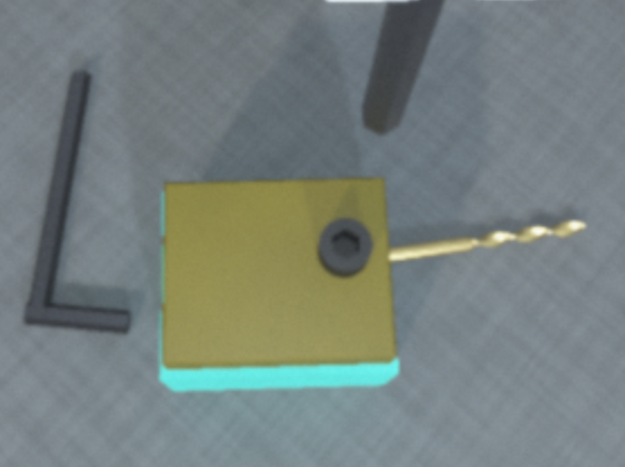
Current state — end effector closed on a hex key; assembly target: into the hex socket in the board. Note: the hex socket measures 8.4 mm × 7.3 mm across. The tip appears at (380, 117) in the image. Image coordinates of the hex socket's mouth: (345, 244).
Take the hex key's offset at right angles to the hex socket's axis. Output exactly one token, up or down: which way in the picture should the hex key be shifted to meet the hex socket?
down
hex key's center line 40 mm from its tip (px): (409, 18)
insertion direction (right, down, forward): [-0.01, 0.36, 0.93]
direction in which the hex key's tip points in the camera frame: [-0.01, 0.36, 0.93]
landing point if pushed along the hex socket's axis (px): (345, 231)
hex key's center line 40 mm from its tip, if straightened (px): (409, 18)
